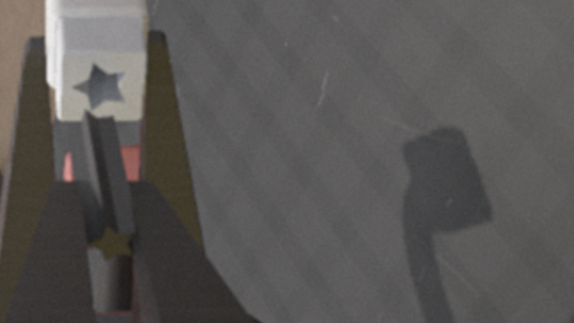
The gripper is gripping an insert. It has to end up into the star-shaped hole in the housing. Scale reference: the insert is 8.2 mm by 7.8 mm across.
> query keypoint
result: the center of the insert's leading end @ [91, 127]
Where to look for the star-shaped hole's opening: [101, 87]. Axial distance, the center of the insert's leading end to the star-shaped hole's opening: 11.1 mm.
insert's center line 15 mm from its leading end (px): [101, 182]
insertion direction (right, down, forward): [0.00, -0.58, 0.82]
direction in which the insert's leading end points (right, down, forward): [-0.04, -0.57, 0.82]
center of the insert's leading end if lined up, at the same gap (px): [106, 123]
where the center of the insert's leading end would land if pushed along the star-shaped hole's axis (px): [88, 91]
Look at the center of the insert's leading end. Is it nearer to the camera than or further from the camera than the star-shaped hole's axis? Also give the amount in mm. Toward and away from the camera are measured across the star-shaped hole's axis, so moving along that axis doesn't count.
0.5 mm further
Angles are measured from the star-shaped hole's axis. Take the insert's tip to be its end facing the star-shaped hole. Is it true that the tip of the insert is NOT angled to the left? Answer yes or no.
no
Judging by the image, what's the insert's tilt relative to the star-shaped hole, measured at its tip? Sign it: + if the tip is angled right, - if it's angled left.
-3°
